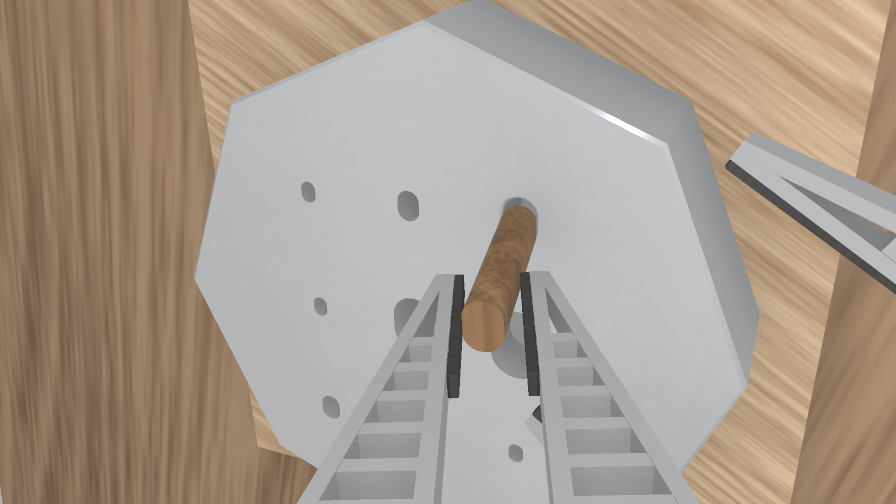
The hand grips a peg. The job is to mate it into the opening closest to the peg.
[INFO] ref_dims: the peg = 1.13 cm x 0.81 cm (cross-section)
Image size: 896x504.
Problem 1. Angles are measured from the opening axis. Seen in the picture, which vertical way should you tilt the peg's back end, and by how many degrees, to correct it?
Up, 3°
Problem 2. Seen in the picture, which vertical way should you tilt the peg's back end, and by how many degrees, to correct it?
Up, 3°
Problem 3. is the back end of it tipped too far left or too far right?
right
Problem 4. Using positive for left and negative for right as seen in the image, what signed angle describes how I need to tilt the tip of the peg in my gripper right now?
-9°
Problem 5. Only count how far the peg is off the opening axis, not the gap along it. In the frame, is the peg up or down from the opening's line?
It's up from the line in the frame.
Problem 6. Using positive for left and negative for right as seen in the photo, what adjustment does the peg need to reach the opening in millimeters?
+1.8 mm
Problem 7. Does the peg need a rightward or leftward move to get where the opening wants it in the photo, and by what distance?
Leftward, 1.8 mm
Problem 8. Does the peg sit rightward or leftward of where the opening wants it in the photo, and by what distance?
Rightward, 1.8 mm
